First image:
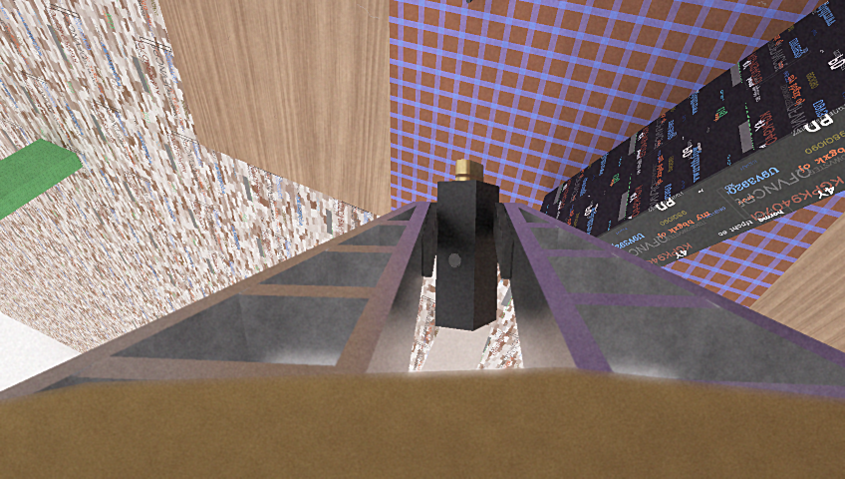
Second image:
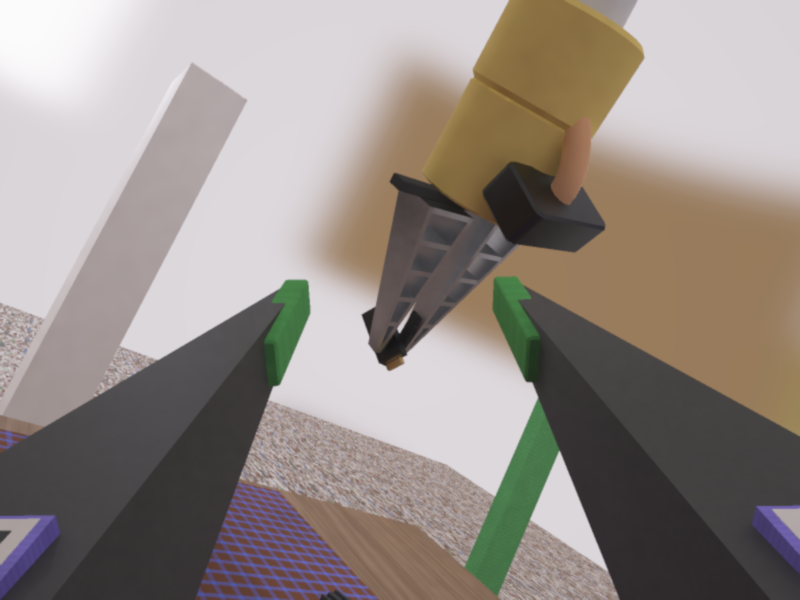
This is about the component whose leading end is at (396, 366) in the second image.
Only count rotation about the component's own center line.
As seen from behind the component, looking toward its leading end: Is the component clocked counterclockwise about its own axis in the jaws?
yes
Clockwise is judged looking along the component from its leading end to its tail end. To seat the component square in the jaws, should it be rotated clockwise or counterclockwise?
counterclockwise
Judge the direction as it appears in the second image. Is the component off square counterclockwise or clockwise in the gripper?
clockwise
